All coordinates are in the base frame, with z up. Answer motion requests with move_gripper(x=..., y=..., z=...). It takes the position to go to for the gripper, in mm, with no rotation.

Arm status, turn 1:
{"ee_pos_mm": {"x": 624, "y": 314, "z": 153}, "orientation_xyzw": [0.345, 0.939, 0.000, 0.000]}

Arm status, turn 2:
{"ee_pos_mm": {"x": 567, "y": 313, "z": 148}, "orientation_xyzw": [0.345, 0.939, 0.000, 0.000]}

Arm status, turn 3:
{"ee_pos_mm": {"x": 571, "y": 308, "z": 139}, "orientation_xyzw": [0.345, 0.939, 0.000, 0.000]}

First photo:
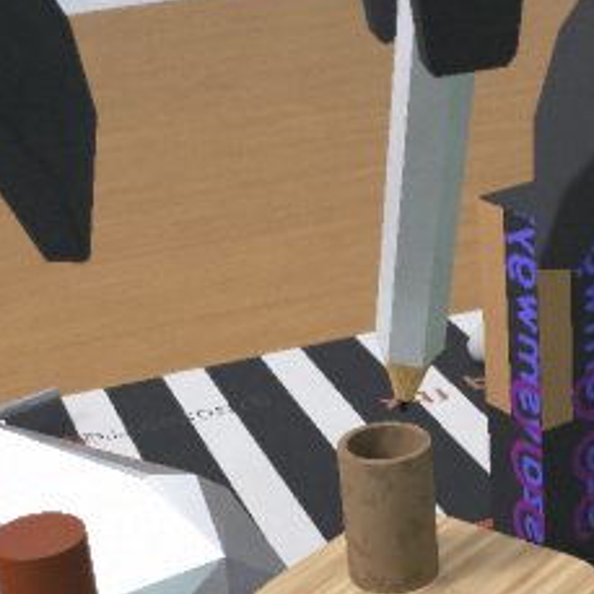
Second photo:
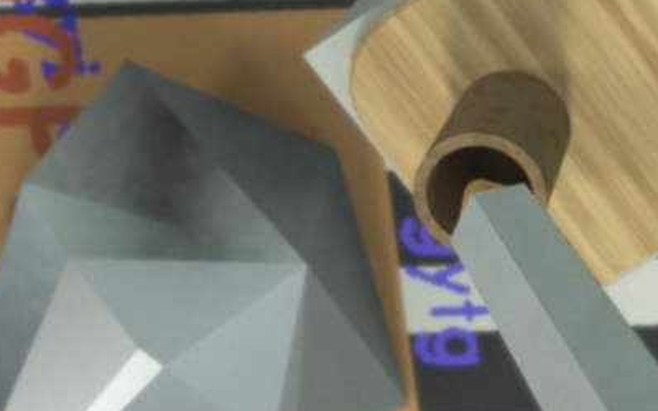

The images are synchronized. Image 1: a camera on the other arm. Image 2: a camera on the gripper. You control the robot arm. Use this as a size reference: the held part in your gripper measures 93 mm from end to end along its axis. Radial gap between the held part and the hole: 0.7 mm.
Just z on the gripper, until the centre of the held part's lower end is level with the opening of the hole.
move_gripper(x=571, y=308, z=134)
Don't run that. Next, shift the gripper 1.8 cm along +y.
move_gripper(x=571, y=326, z=139)
